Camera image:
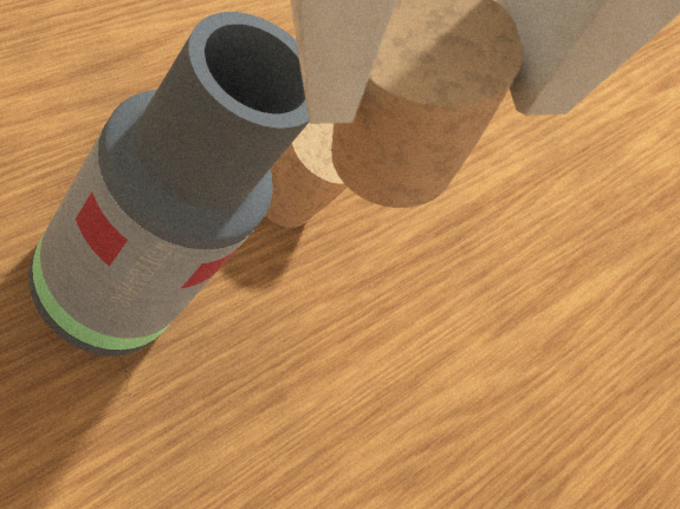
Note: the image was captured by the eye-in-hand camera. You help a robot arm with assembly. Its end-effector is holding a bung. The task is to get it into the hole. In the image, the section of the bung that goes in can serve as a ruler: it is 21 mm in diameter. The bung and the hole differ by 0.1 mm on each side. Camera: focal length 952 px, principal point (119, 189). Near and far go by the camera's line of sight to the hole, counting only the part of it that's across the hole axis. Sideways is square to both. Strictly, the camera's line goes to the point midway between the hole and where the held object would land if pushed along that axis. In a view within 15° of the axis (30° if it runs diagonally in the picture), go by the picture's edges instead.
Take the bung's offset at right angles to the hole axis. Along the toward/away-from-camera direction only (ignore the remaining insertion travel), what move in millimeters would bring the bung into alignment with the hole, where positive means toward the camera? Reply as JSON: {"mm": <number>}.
{"mm": -20.1}
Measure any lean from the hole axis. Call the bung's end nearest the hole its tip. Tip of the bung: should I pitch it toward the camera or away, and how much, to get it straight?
Toward, 15°
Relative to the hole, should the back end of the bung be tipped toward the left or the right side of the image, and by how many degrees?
Toward the right side, 17 degrees
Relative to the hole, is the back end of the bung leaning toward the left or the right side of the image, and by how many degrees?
Toward the left side, 17 degrees
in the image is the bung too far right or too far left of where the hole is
too far right
